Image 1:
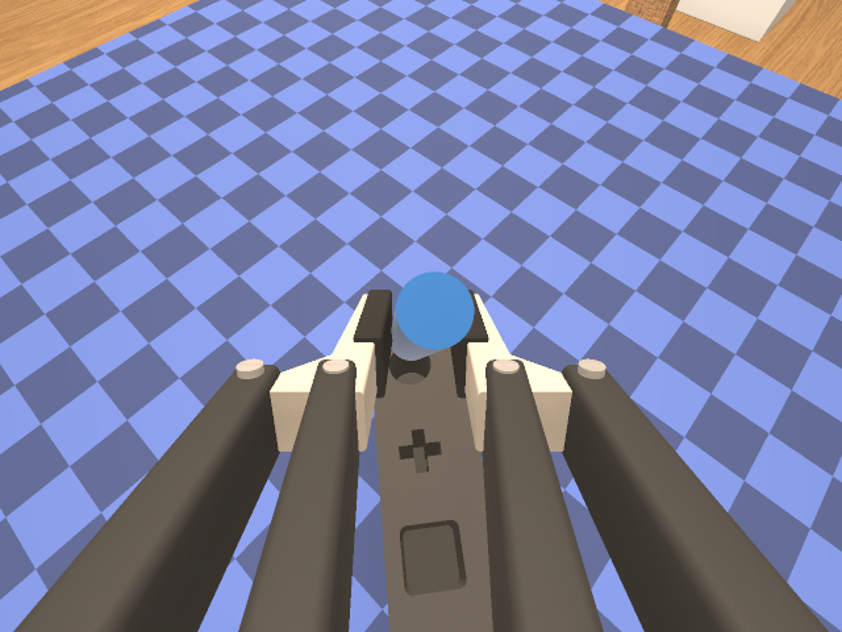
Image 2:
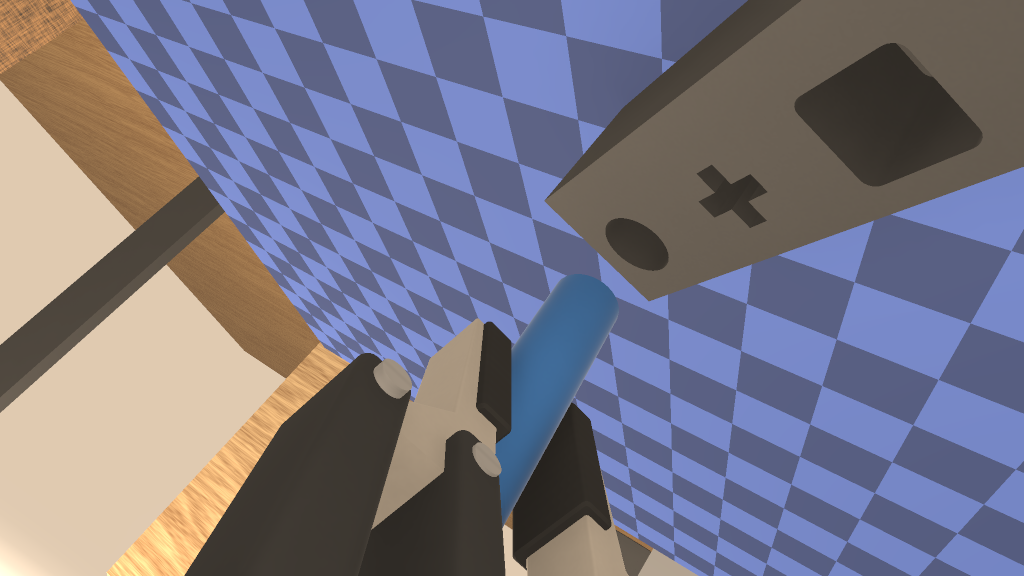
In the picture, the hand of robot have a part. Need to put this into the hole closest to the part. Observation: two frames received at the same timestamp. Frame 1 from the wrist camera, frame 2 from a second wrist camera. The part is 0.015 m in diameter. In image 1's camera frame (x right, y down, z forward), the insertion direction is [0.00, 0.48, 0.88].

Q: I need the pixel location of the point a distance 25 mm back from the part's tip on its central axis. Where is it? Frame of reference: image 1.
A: [416, 332]

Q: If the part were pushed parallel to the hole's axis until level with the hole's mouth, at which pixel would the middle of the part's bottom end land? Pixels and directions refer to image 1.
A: [412, 360]

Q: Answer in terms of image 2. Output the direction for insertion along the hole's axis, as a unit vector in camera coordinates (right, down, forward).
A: [0.57, -0.71, 0.41]

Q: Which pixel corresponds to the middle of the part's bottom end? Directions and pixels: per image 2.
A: [585, 303]

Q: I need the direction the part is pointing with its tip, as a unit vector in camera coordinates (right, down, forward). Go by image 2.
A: [0.42, -0.55, 0.72]

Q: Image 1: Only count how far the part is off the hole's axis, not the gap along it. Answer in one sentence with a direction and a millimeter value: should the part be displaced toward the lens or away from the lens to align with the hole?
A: It should be displaced 1.6 mm toward the lens.

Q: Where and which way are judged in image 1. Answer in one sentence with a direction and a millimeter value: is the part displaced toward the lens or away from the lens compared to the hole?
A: It is displaced 1.6 mm away from the lens.

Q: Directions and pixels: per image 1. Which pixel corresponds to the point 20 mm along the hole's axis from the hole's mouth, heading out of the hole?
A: [408, 341]

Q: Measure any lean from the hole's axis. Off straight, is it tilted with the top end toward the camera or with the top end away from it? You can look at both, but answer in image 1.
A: Top toward

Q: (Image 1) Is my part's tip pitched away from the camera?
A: Yes.

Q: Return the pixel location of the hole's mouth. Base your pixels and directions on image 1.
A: [409, 364]

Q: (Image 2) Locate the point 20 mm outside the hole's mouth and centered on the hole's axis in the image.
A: [589, 308]

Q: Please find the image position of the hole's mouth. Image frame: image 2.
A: [636, 245]

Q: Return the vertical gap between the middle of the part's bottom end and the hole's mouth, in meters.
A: 0.0188

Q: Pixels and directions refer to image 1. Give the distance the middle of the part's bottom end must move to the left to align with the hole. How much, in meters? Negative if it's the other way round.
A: 0.0009

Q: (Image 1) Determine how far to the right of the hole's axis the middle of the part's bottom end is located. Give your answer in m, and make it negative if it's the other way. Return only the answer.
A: 0.0009

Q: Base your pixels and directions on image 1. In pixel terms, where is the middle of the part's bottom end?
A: [411, 339]

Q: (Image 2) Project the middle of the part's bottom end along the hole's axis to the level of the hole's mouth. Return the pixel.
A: [629, 243]

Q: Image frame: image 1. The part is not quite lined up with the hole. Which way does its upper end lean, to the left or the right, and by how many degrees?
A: To the right, 3.9°

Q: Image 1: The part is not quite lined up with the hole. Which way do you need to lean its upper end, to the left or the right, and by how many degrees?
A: To the left, 3.9°

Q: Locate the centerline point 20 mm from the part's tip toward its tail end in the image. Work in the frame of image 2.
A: [549, 360]

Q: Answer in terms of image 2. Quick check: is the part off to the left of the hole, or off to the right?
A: It's off to the left.

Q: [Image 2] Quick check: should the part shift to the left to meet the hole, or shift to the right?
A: It should shift to the right.
